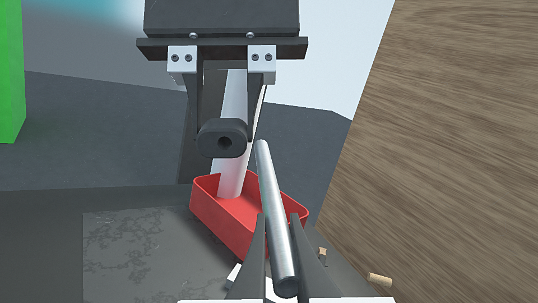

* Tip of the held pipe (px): (260, 146)
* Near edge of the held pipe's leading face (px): (262, 139)
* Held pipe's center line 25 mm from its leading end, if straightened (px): (260, 165)
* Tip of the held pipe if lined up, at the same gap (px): (224, 144)
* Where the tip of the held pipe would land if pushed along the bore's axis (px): (260, 144)

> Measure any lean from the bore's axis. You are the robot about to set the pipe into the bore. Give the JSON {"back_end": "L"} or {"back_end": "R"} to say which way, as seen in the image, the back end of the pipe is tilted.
{"back_end": "R"}
